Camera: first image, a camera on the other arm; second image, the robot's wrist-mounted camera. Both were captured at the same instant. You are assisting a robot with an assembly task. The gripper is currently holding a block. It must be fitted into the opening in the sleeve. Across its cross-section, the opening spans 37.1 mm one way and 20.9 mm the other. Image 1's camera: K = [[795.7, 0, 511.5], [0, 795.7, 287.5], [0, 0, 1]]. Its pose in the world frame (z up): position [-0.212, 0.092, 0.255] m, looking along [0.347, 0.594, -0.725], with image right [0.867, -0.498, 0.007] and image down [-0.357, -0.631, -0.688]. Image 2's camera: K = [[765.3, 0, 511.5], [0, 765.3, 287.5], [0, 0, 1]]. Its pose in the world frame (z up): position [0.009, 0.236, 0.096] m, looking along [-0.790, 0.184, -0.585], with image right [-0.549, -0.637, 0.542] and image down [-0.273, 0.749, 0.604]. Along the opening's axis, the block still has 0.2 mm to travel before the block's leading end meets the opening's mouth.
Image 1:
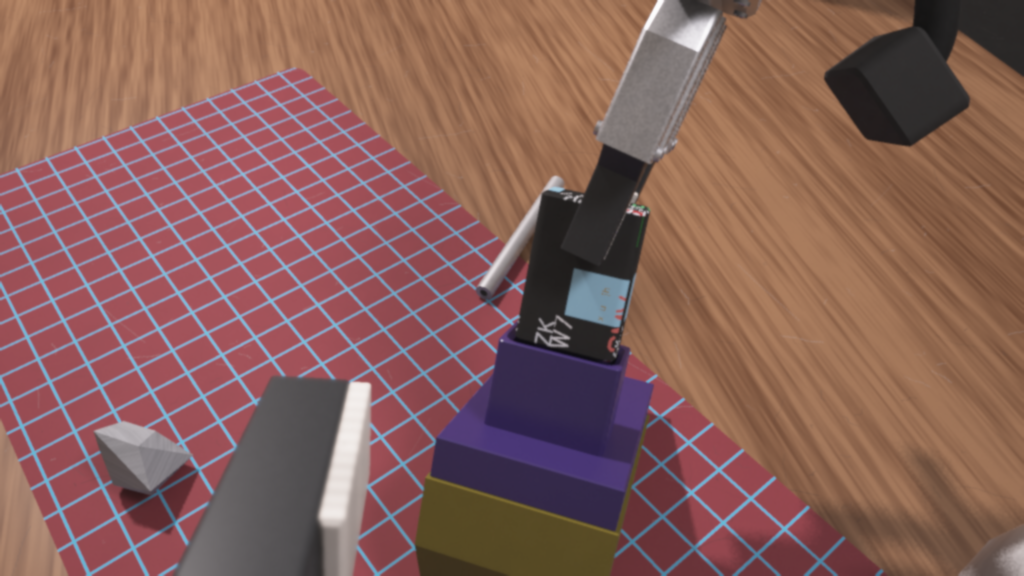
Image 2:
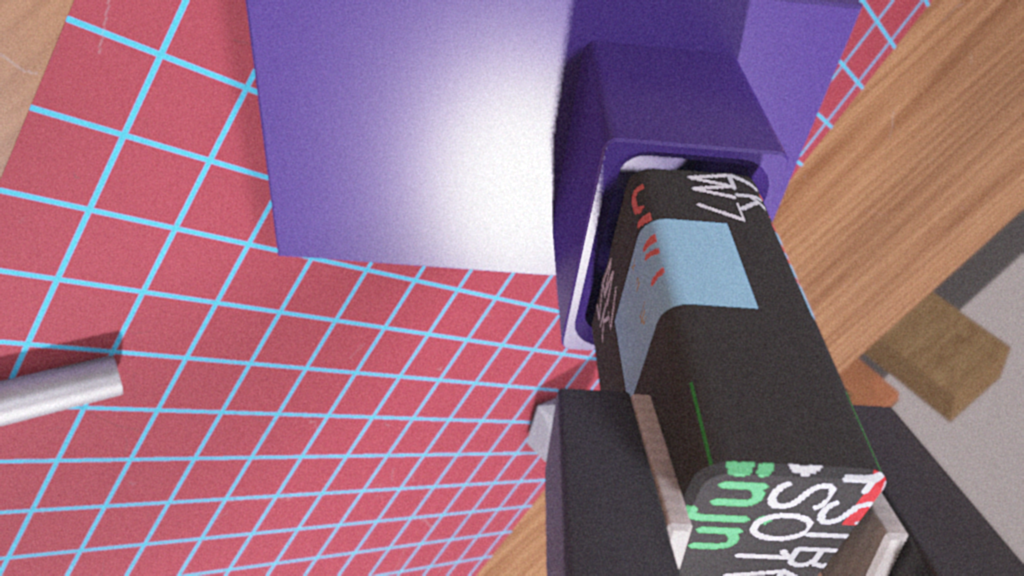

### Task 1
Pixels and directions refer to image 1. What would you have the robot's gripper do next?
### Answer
It's lined up and straight, so guide it straight in.
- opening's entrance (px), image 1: (566, 343)
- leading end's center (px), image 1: (567, 343)
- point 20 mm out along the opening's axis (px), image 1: (577, 290)
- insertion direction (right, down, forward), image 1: [-0.17, 0.95, 0.27]
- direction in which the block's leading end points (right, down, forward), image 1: [-0.17, 0.95, 0.27]
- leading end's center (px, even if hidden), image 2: (667, 261)
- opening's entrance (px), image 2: (664, 262)
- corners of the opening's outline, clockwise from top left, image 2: (624, 161), (762, 172), (696, 344), (582, 337)
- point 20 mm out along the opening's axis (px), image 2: (686, 352)
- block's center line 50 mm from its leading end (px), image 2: (739, 542)
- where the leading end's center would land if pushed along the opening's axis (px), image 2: (667, 260)
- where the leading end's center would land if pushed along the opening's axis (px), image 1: (567, 343)
